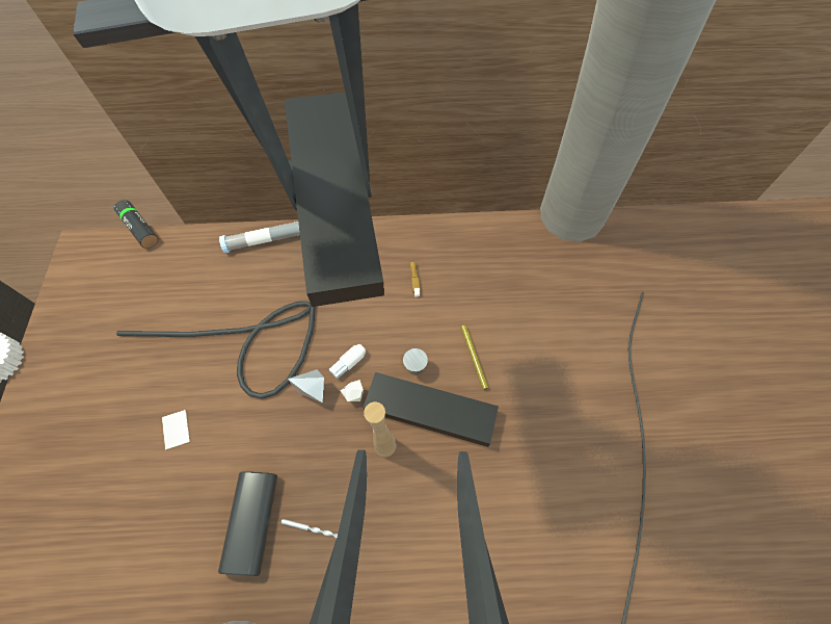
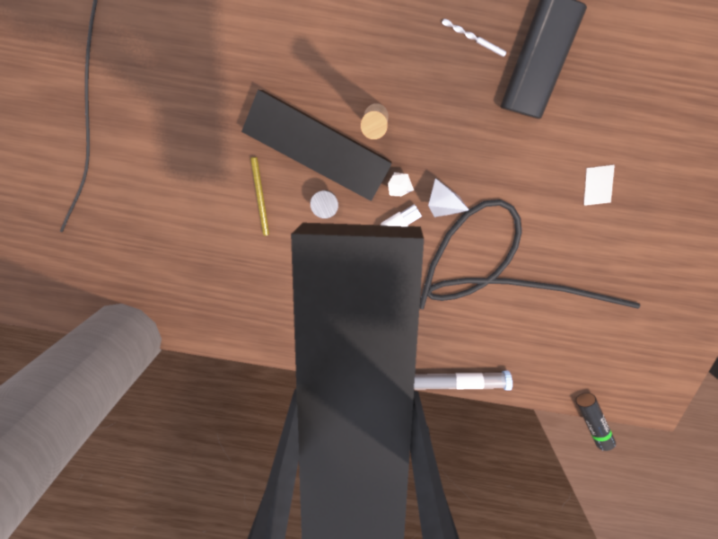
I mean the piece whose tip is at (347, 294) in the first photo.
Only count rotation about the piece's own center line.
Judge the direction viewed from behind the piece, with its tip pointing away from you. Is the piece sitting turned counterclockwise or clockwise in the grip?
counterclockwise
